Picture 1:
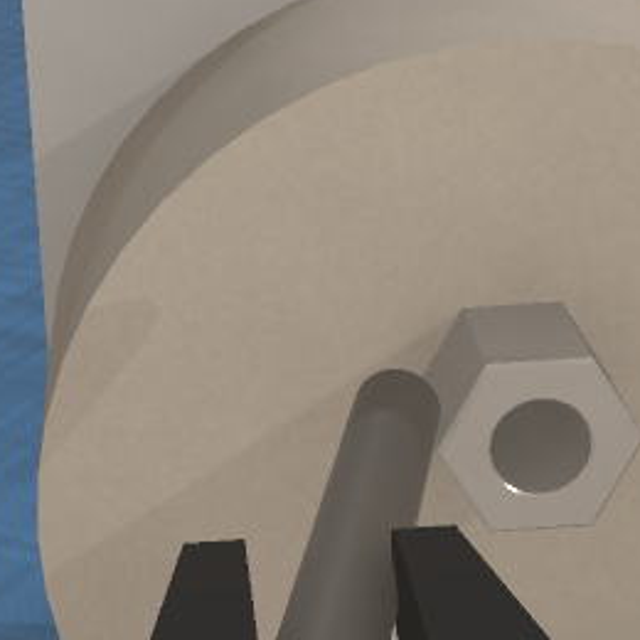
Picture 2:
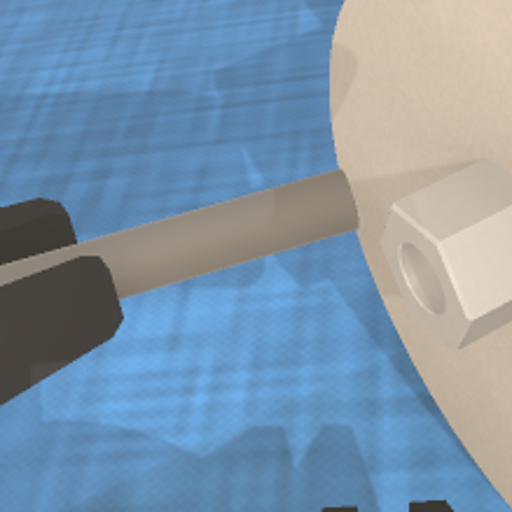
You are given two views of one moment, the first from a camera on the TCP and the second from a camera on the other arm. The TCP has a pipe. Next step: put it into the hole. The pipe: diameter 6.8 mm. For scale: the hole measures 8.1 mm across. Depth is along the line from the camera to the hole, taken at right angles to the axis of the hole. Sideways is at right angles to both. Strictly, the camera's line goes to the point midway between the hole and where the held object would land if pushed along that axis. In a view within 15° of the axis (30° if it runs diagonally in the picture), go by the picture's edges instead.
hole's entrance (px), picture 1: (541, 448)
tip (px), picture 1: (397, 409)
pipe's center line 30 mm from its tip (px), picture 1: (343, 606)
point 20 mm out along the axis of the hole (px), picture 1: (599, 576)
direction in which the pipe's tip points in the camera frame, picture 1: [0.19, -0.23, 0.95]
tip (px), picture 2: (348, 198)
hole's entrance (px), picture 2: (421, 279)
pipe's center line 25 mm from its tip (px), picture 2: (120, 265)
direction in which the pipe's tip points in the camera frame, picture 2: [0.95, -0.28, 0.14]
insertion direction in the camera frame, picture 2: [0.85, -0.41, 0.33]
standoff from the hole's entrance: 1.0 mm
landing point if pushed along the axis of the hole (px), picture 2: (356, 195)
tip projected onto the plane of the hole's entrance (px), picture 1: (395, 404)

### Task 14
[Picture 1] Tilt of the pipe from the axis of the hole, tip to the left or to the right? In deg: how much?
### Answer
right, 13°

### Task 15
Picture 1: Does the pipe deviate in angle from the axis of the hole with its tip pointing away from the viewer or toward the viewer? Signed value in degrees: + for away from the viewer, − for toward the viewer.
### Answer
5

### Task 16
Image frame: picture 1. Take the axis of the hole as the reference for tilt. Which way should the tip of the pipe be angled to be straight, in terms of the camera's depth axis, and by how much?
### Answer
Toward the camera, 5°

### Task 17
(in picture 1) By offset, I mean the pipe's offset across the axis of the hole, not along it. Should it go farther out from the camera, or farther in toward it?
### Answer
Farther out from the camera, 8.0 mm.

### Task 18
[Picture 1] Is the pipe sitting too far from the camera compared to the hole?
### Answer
No
